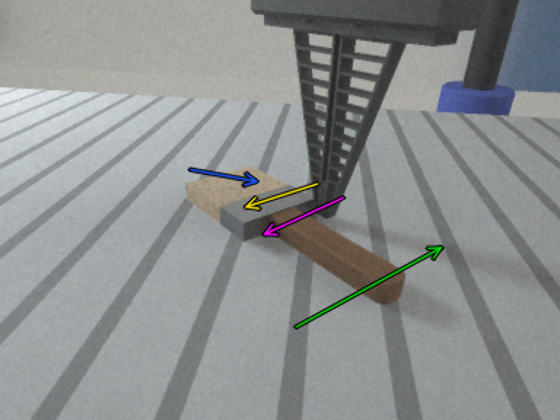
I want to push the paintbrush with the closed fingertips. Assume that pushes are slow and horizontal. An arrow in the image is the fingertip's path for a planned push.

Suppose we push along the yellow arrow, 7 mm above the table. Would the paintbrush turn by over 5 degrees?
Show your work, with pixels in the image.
The push goes from (317, 183) to (246, 206).
In the image, it goes mostly left.
The center of mass is at (272, 213).
The push's line passes above the center of mass.
Pushing left, above the center of mass, turns it counterclockwise.
Answer: Yes.
